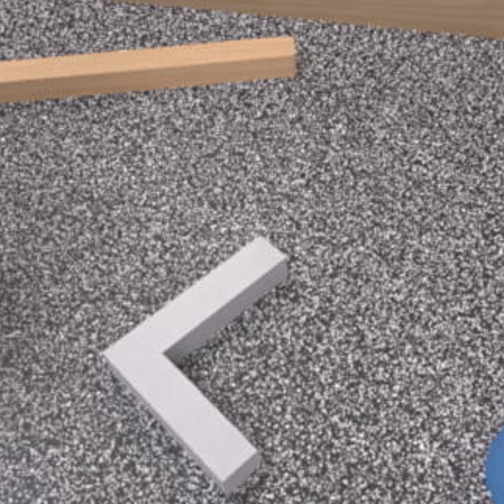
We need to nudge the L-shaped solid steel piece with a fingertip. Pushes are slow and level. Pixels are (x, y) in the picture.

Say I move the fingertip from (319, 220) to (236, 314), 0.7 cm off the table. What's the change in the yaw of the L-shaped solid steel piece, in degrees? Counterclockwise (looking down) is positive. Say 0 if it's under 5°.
0
